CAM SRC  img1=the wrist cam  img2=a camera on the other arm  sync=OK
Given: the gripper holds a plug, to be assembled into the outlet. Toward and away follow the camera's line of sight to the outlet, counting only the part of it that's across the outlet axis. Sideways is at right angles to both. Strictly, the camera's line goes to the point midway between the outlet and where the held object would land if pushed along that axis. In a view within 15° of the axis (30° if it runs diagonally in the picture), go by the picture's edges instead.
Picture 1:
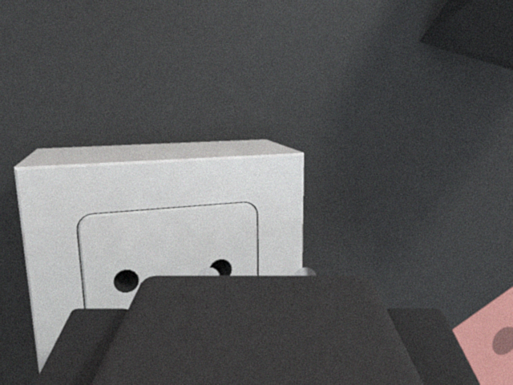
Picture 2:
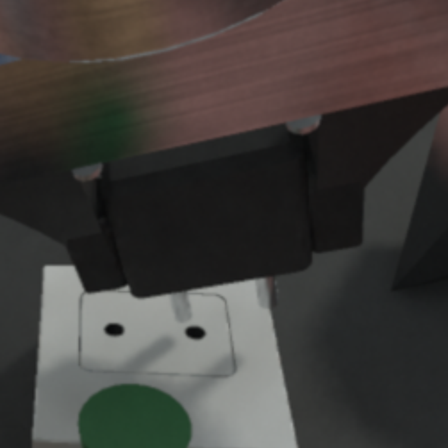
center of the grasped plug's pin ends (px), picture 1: (256, 276)
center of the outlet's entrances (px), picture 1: (174, 275)
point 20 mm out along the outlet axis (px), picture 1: (189, 321)
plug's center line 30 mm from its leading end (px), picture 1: (257, 377)
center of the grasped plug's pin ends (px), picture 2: (225, 310)
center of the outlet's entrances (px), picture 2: (154, 331)
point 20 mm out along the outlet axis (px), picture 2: (164, 265)
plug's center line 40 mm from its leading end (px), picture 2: (201, 175)
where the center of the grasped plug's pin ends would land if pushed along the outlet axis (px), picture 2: (220, 331)
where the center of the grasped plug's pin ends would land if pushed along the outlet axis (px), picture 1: (247, 264)
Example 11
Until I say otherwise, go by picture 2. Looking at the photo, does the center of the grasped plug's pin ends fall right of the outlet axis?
yes
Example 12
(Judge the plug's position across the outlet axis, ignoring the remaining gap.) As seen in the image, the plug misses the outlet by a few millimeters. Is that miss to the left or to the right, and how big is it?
To the right, 15.0 mm
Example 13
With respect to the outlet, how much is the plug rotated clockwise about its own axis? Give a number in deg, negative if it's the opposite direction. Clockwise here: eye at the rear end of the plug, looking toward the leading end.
0
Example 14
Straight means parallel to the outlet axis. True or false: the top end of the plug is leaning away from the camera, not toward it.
False
